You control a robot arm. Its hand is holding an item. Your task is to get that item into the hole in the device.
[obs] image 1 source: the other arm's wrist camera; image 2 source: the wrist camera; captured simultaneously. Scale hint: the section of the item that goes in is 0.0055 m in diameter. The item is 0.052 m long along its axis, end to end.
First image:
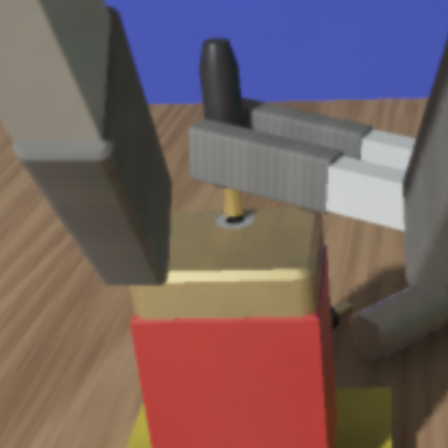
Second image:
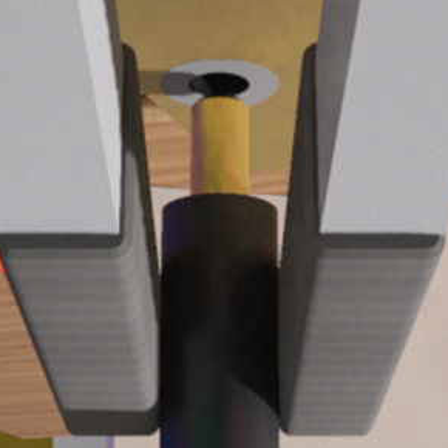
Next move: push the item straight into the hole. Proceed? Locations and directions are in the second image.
Yes. It's lined up and straight, so push it straight in.
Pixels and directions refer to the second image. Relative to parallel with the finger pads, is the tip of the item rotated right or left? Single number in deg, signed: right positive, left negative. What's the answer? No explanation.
0
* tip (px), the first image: [234, 214]
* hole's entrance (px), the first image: [235, 220]
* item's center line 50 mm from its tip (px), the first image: [216, 47]
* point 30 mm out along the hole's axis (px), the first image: [224, 123]
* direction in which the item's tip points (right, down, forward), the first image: [0.07, 0.89, 0.46]
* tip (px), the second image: [219, 101]
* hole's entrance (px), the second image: [219, 84]
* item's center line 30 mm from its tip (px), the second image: [219, 413]
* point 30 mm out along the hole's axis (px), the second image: [218, 395]
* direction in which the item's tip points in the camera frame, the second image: [0.00, -0.98, 0.19]
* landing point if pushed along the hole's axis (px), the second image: [219, 84]
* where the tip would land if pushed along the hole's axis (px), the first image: [234, 220]
